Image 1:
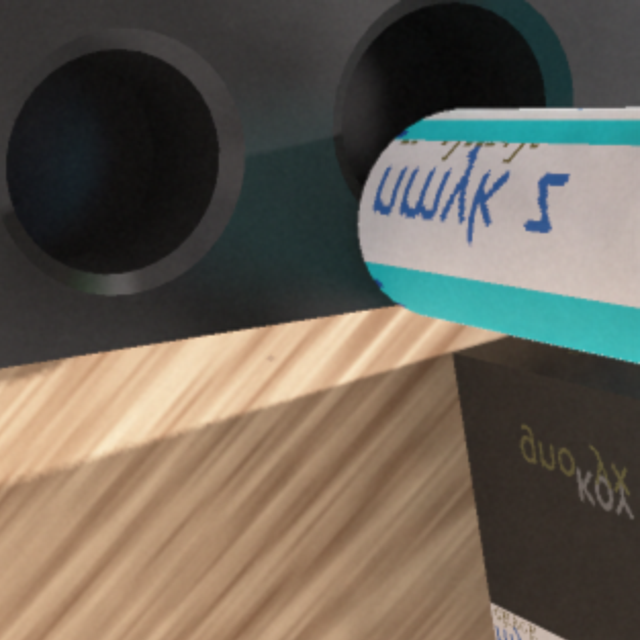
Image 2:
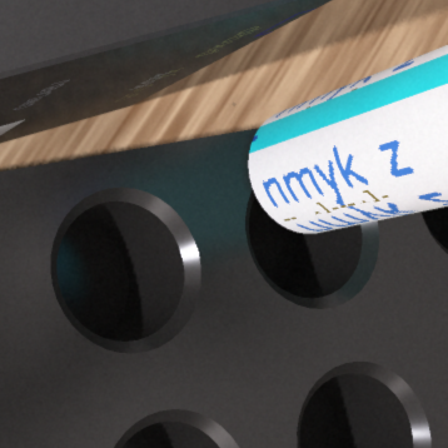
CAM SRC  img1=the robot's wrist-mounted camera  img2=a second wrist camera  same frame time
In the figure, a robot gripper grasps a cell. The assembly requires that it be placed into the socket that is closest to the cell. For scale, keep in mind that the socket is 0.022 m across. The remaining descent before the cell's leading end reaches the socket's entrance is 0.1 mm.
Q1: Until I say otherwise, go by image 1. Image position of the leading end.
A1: (454, 215)
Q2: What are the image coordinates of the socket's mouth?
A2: (454, 114)
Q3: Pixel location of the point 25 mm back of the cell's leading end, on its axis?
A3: (605, 231)
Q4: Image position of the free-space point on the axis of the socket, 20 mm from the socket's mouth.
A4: (572, 114)
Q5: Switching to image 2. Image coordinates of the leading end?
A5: (302, 171)
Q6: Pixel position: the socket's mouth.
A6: (313, 230)
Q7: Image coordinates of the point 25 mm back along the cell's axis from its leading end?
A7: (413, 137)
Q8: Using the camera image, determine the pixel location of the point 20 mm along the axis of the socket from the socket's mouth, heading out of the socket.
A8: (401, 212)
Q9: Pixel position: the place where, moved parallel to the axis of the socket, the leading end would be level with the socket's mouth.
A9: (301, 171)
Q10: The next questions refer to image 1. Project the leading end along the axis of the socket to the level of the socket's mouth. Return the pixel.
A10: (453, 215)
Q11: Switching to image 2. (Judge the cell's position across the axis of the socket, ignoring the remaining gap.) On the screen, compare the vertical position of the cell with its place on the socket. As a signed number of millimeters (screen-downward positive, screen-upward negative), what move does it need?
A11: +10 mm
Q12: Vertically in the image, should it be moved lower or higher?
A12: Lower
